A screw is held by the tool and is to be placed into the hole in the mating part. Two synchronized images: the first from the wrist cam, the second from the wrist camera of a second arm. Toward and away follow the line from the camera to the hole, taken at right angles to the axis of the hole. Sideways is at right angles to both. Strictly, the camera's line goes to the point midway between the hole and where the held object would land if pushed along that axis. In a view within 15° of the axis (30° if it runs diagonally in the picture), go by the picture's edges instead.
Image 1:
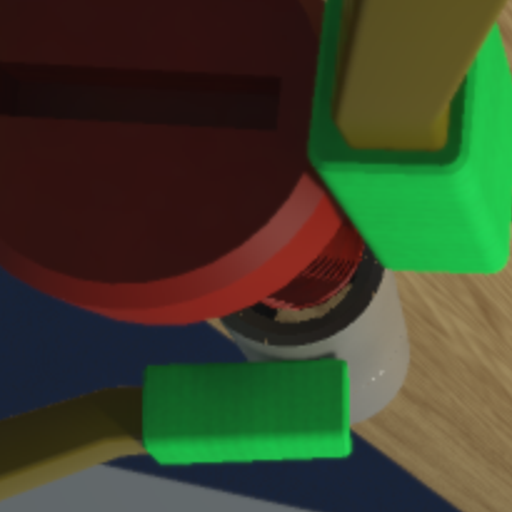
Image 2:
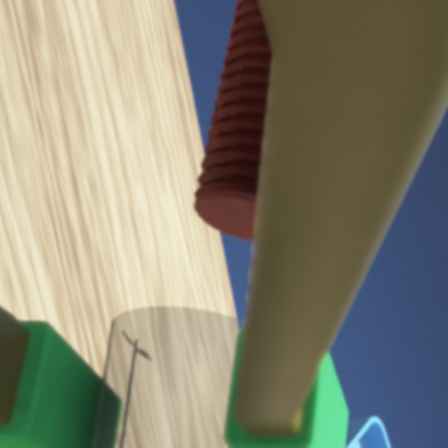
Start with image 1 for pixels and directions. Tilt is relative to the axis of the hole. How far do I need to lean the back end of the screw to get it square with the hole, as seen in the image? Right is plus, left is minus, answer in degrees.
6°

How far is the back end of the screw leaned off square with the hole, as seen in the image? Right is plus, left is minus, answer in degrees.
-6°

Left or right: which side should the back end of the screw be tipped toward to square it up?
Right

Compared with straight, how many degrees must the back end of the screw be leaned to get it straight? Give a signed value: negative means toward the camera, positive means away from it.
+4°

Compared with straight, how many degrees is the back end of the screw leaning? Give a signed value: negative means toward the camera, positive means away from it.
-4°

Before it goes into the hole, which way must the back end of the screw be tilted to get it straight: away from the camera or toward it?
The back end must be tilted 4° away from the camera.

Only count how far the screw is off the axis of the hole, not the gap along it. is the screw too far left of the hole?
no

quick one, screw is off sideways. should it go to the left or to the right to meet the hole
to the left

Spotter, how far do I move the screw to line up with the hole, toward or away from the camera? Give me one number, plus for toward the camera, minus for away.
-5.2 mm
